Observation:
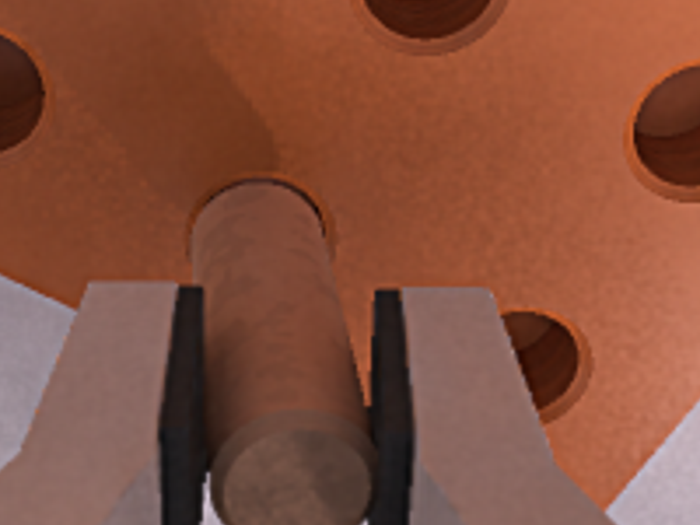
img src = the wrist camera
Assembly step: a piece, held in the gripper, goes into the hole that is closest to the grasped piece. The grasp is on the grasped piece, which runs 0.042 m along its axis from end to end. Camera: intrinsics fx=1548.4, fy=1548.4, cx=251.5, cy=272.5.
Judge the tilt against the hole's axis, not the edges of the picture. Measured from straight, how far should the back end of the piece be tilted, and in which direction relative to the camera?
2°, away from the camera

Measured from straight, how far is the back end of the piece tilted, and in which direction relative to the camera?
2°, toward the camera

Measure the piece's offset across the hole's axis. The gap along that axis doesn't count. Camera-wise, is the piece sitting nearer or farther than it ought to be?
nearer

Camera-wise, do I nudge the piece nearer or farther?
farther

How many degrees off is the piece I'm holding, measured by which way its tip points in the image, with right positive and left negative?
-4°
